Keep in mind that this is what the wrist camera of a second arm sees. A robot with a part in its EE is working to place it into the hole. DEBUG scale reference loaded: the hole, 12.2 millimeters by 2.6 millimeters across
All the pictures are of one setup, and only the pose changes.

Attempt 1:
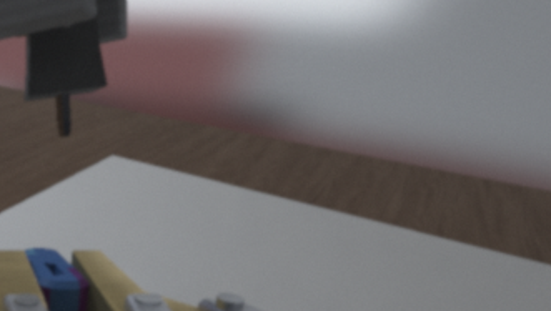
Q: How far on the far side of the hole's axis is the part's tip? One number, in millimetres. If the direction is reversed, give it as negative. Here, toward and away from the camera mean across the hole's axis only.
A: 1.9
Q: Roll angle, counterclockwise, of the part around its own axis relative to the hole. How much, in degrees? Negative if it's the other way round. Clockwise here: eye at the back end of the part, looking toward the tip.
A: -6
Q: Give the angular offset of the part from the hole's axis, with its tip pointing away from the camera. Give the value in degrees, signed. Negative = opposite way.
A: 2
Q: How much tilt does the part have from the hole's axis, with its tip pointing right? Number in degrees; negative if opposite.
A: 7

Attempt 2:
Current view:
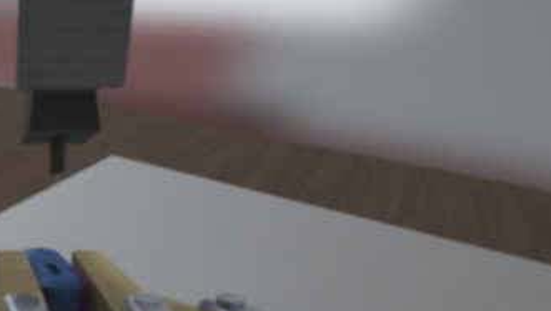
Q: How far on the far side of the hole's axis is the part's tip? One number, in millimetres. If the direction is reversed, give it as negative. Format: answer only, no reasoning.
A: 6.5
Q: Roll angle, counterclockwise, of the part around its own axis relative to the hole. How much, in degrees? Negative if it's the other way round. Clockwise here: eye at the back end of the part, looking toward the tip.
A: -2
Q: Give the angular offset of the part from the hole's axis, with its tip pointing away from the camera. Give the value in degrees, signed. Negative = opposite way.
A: -11
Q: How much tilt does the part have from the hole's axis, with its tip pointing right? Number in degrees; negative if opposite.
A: 2

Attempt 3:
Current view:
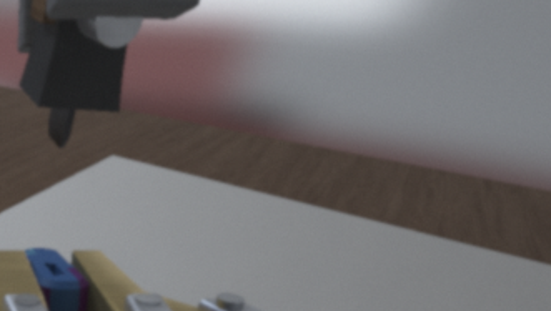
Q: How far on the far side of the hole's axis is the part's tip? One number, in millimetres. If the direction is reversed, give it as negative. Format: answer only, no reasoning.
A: -5.4
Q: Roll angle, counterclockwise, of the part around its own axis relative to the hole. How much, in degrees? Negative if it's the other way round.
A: 6
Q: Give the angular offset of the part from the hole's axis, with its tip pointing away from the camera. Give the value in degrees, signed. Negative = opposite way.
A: 17
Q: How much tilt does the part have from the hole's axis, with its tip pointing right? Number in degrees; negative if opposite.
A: -9
